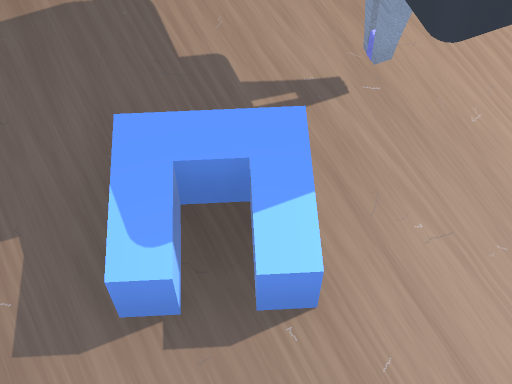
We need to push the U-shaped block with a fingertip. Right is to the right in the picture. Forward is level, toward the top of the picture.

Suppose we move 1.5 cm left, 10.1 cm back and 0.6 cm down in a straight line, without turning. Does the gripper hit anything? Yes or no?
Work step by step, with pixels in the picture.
Path of the gripper's tip: (377, 55) to (359, 258)
Height above the table: 1.8 cm to 1.2 cm
Nothing is in the way.
Answer: No
